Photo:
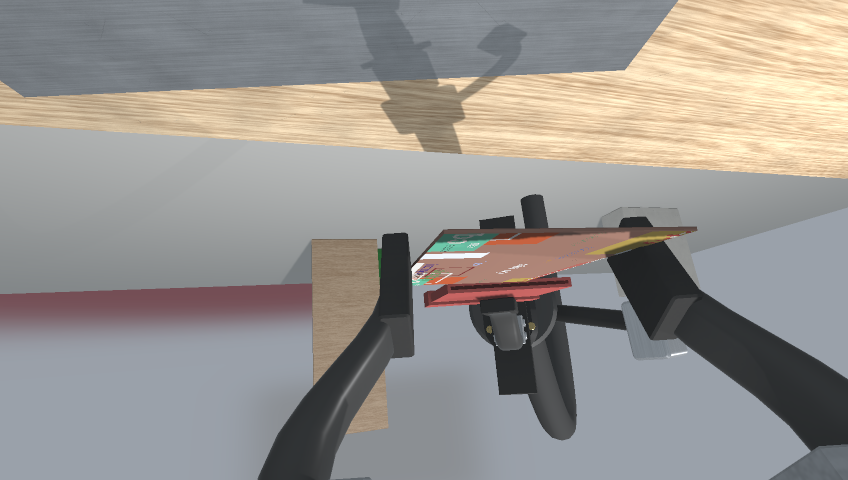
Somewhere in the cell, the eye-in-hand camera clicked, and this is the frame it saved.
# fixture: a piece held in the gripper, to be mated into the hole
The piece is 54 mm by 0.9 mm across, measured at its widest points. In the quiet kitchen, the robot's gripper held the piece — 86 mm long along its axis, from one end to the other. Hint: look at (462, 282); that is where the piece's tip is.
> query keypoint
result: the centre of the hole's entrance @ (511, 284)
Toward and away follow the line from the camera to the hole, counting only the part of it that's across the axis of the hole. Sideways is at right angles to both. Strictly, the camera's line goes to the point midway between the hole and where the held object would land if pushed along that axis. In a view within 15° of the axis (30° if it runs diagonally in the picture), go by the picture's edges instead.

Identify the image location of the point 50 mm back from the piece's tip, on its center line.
(509, 261)

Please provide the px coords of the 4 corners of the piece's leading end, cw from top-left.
(398, 283), (522, 279), (522, 281), (398, 286)

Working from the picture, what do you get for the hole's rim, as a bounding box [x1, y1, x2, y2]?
[452, 280, 567, 290]

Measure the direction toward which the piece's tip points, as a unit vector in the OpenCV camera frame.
[-0.17, 0.22, 0.96]

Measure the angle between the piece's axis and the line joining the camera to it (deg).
17°

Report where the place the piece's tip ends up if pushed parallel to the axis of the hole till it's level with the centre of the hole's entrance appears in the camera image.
(455, 286)

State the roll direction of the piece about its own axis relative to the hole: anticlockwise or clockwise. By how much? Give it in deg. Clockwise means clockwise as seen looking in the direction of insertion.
clockwise, 1°

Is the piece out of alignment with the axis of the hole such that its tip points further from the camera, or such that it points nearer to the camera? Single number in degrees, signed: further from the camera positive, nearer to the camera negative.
1

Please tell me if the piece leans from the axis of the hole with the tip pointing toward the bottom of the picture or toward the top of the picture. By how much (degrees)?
up, 1°

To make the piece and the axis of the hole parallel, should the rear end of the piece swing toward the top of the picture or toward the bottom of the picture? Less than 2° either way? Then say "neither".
neither

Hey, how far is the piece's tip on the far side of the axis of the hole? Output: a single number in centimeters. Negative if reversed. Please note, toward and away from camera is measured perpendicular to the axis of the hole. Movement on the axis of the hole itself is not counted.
-2.4
